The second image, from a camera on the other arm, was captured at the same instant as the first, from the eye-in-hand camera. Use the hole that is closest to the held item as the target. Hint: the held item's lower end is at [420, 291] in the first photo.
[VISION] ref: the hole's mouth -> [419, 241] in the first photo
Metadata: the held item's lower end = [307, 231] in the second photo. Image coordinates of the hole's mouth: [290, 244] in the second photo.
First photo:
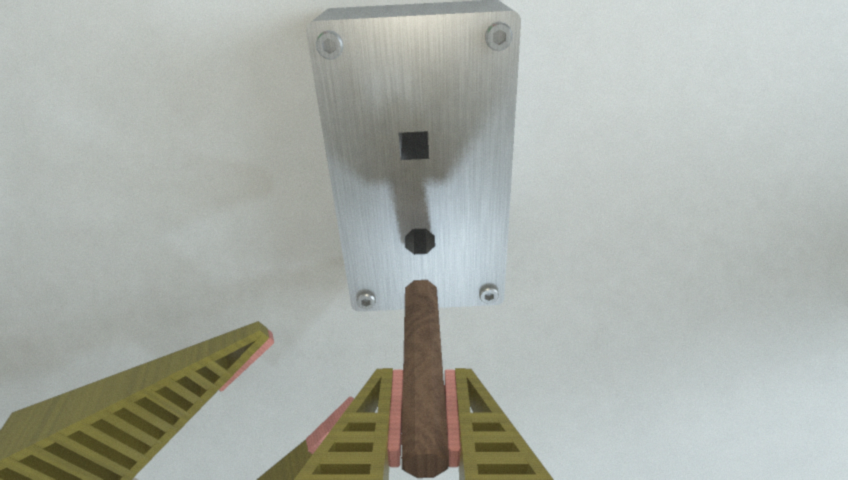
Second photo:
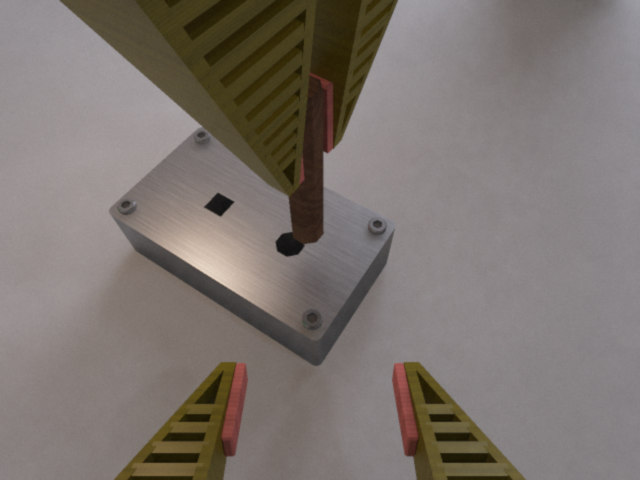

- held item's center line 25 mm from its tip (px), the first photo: [422, 352]
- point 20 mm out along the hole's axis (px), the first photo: [420, 280]
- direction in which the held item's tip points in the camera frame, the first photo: [-0.02, -0.54, 0.84]
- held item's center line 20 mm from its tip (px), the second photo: [305, 192]
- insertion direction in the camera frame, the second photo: [0.01, 0.54, 0.84]
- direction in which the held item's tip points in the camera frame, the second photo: [0.01, 0.54, 0.84]
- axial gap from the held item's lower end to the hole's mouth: 14.6 mm
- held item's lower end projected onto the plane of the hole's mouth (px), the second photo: [309, 255]
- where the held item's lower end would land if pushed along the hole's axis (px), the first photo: [420, 262]

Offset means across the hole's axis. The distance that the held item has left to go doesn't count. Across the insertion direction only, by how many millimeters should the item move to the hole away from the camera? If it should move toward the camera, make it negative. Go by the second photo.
+5.3 mm

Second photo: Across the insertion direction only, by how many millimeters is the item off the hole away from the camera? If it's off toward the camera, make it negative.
-5.3 mm

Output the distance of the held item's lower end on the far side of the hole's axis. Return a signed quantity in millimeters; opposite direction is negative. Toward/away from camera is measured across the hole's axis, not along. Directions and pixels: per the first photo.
8.1

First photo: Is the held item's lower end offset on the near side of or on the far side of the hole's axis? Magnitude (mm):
8.1 mm to the far side
